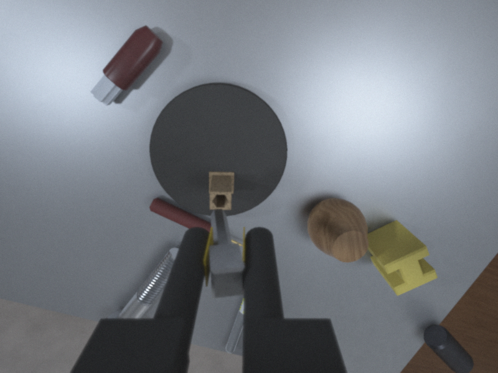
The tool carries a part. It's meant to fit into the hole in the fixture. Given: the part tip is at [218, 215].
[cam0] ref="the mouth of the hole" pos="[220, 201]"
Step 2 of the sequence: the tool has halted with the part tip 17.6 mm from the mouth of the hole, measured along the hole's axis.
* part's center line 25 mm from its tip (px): [221, 237]
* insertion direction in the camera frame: [-0.07, -0.36, 0.93]
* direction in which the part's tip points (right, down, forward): [-0.16, -0.31, 0.94]
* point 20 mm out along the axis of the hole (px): [219, 216]
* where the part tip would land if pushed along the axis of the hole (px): [219, 201]
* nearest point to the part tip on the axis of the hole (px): [219, 214]
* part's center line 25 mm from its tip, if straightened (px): [216, 240]
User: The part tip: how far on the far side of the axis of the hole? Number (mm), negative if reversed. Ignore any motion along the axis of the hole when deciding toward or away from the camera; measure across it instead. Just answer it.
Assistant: 0
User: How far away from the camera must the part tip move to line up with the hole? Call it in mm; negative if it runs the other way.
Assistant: 0
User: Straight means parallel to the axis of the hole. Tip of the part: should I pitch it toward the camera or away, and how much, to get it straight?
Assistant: Toward, 4°
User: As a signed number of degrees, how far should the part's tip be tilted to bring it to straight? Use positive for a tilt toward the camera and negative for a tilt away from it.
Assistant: +4°
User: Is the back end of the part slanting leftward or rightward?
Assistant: It slants rightward.
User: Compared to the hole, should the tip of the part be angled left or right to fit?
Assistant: Right.
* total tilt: 6°
